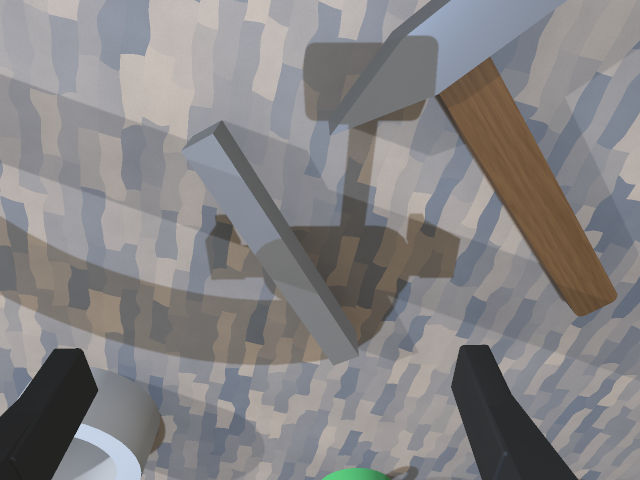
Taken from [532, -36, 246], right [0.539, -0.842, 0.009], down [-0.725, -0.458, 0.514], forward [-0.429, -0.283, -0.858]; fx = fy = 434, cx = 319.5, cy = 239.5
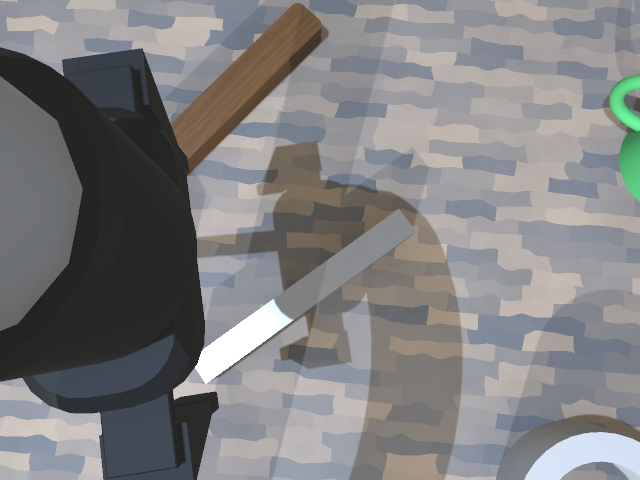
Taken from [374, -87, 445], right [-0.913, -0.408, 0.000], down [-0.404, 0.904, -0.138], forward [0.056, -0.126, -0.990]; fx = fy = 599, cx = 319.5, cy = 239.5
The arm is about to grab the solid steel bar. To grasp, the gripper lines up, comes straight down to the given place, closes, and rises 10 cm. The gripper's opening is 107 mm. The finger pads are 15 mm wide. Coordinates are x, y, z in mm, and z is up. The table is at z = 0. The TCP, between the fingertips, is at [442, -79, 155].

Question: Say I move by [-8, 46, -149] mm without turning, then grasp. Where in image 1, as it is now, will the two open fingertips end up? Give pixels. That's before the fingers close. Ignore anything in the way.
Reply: [123, 146] and [311, 145]

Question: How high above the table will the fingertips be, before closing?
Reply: 6 mm

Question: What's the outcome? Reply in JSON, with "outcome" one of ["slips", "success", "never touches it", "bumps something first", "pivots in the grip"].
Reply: {"outcome": "pivots in the grip"}

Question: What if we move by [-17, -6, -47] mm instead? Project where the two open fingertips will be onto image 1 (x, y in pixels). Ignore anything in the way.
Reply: [142, 312] and [404, 309]

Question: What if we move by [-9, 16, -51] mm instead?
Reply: [102, 267] and [374, 265]

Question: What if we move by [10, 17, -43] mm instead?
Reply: [107, 243] and [405, 240]

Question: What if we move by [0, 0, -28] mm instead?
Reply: [126, 307] and [431, 305]

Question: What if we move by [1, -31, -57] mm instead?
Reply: [225, 292] and [475, 290]
